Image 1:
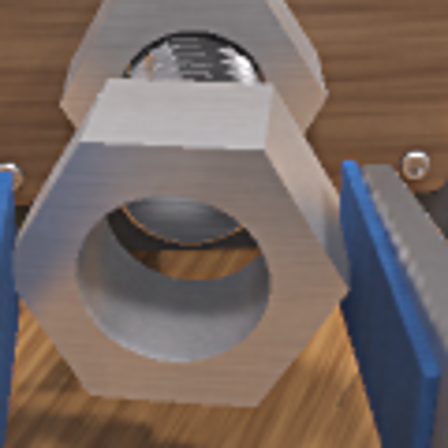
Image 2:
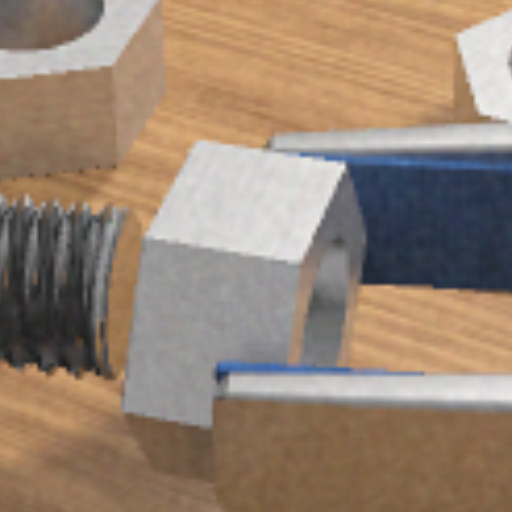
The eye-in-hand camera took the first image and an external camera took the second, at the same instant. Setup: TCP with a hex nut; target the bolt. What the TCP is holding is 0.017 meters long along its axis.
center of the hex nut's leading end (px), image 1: [190, 205]
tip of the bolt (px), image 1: [191, 177]
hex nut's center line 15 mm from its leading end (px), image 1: [174, 272]
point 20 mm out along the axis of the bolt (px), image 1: [188, 262]
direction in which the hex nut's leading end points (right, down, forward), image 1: [0.17, -0.30, 0.94]
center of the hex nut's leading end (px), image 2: [173, 305]
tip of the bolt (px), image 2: [125, 293]
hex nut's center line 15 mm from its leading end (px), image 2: [306, 329]
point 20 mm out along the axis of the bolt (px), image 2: [306, 312]
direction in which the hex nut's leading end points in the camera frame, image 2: [-0.95, -0.14, 0.29]
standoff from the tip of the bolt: 5.3 mm
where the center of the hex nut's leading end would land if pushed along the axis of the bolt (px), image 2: [126, 300]
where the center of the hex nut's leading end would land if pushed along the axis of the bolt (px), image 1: [191, 185]

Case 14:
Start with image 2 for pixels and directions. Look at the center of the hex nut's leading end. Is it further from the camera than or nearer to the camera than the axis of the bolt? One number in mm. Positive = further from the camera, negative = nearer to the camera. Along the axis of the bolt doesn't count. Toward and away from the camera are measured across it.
0.6

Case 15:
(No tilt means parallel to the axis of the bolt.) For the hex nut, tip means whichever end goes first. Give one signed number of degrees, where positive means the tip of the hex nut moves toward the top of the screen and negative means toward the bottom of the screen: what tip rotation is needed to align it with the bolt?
-4.0

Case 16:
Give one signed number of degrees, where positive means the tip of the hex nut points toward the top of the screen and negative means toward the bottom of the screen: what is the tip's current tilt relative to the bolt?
4.0

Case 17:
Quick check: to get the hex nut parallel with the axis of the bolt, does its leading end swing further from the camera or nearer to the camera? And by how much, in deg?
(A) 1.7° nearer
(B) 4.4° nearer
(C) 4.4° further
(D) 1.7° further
B
